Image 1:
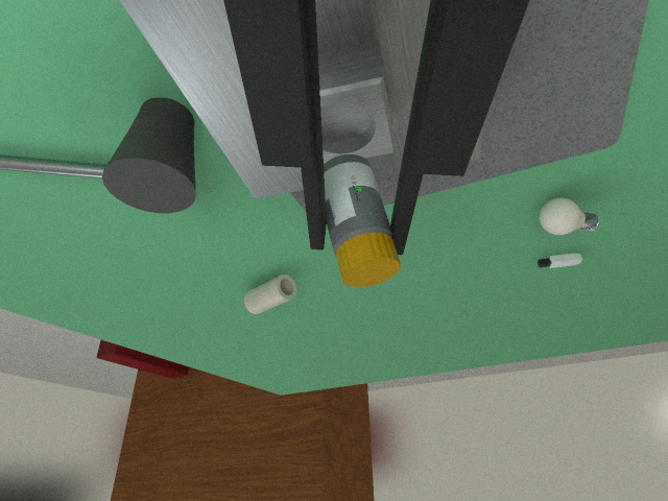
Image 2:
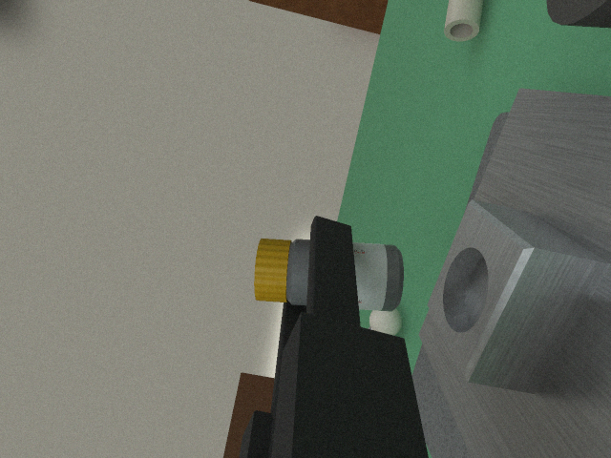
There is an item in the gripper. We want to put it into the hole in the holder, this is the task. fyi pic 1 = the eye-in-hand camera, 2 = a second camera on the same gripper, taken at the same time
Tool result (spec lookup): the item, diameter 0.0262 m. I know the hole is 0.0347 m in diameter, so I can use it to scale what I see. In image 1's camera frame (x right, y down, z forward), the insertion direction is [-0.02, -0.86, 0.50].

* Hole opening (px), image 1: [341, 129]
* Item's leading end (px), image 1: [342, 170]
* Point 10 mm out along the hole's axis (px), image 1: [341, 144]
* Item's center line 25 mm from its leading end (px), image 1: [354, 213]
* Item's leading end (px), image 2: [397, 278]
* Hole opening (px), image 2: [463, 289]
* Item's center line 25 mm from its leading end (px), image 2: [334, 274]
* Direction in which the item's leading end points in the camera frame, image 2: [1.00, 0.06, -0.03]
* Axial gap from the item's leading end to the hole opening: 28.4 mm
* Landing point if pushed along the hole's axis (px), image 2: [464, 291]
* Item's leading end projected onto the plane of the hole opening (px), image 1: [341, 127]

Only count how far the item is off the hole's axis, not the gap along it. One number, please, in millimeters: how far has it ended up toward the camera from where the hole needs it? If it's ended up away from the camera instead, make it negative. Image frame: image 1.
+1.6 mm

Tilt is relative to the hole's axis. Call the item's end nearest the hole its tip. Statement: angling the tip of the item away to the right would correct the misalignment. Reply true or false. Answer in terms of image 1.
true

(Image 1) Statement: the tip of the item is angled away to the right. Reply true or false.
false
